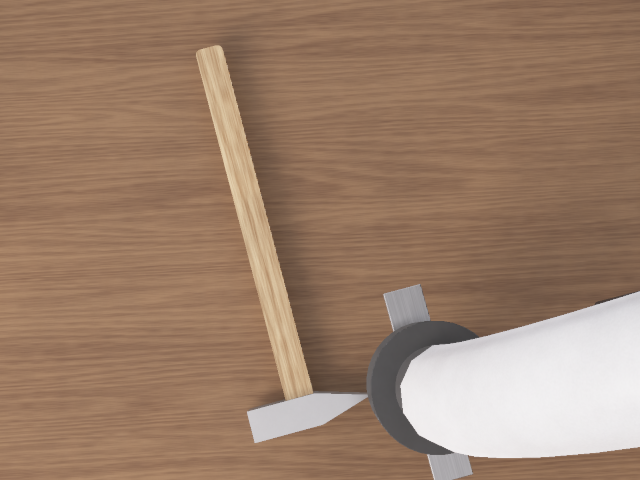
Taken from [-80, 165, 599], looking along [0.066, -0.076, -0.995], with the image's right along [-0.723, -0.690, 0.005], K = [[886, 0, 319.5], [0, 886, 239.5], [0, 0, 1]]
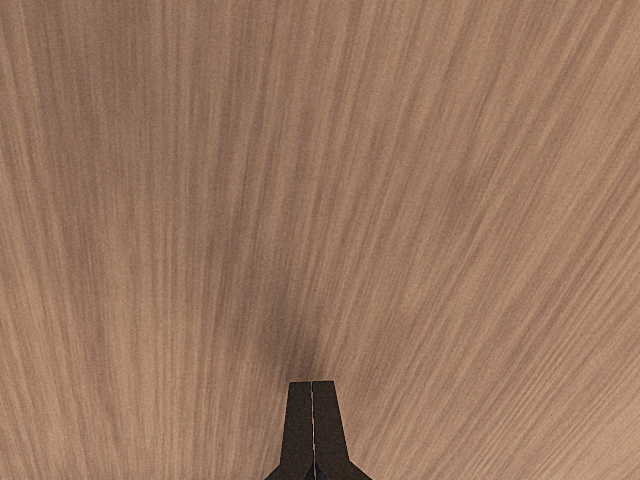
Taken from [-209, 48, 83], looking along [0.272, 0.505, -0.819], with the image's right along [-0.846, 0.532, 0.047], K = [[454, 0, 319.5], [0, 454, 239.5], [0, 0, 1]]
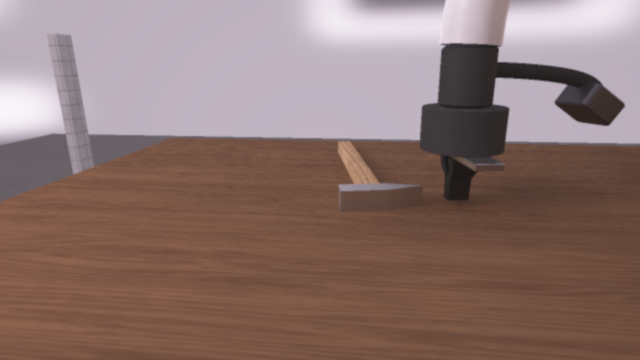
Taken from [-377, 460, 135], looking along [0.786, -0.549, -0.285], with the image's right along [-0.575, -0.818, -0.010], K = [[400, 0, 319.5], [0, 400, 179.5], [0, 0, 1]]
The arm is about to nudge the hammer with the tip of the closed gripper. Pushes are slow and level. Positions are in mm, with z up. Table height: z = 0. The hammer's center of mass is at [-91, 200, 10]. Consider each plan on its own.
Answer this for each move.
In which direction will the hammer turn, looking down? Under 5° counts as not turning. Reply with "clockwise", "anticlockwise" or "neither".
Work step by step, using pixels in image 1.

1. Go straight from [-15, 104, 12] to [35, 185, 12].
Center of mass: [291, 380]
Path: [308, 196] to [169, 232]
Looking along the push, its line passes 115 mm right of the center of mass.
Pushing on the right turns it counterclockwise.
Answer: anticlockwise

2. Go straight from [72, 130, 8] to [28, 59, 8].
Center of mass: [291, 380]
Path: [189, 137] to [308, 105]
Looking along the push, its line passes 176 mm left of the center of mass.
Pushing on the left turns it clockwise.
Answer: clockwise

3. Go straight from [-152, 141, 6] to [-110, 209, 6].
Center of mass: [291, 380]
Path: [418, 378] to [302, 410]
Looking along the push, its line passes 21 mm left of the center of mass.
Pushing on the left turns it clockwise.
Answer: clockwise

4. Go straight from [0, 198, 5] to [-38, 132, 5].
Center of mass: [291, 380]
Path: [194, 283] to [304, 251]
Looking along the push, its line passes 80 mm left of the center of mass.
Pushing on the left turns it clockwise.
Answer: clockwise

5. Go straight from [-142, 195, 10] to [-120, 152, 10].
Center of mass: [291, 380]
Path: [353, 428] to [373, 358]
Looking along the push, its line passes 48 mm right of the center of mass.
Pushing on the right turns it counterclockwise.
Answer: anticlockwise

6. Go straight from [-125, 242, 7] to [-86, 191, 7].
Center of mass: [291, 380]
Path: [283, 463] to [294, 363]
Looking along the push, its line passes 1 mm right of the center of mass.
That leaves almost no lever to turn it.
Answer: neither

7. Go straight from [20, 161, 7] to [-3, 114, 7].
Center of mass: [291, 380]
Path: [212, 221] to [285, 195]
Looking along the push, its line passes 117 mm left of the center of mass.
Pushing on the left turns it clockwise.
Answer: clockwise
